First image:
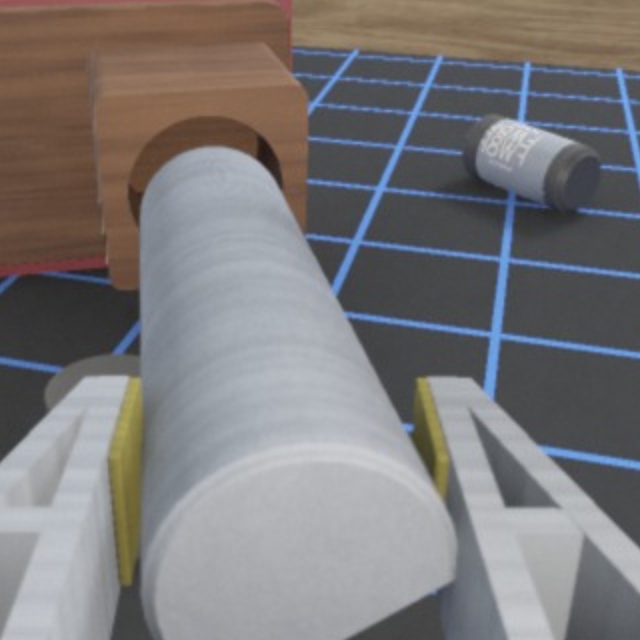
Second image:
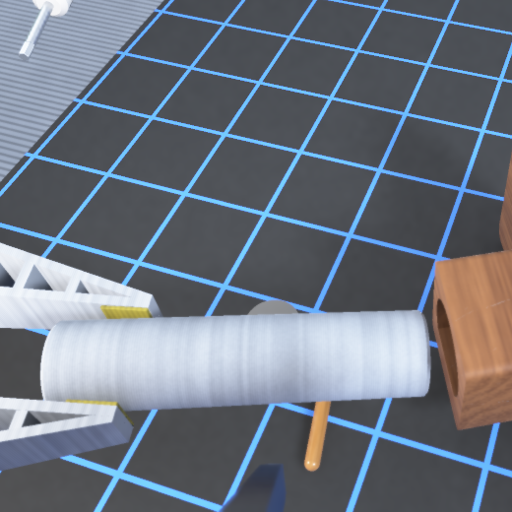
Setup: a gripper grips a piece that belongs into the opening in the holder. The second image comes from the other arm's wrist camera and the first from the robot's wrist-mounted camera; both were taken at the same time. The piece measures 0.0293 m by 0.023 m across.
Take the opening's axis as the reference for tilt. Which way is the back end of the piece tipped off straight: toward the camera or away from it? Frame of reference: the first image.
The back end is tipped toward the camera.
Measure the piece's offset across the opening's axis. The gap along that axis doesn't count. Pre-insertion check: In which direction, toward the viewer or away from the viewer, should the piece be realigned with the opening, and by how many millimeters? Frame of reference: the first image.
Toward the viewer, 2.0 mm
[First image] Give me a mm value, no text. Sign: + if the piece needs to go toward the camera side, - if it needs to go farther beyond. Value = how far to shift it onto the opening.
2.0
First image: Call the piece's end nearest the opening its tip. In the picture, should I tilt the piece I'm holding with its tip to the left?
Yes
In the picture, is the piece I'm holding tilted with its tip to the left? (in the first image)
No
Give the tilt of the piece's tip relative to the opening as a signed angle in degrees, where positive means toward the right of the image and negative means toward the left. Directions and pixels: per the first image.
+2°
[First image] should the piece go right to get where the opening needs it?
yes
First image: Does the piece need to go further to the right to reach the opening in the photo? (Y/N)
Y
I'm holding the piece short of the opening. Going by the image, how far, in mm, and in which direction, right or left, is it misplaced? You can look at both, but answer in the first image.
0.8 mm, left
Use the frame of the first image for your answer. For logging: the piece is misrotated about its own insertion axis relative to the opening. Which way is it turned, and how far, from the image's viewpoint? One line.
counterclockwise 28 degrees
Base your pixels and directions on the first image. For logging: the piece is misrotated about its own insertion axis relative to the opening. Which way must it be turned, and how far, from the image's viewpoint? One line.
clockwise 28 degrees
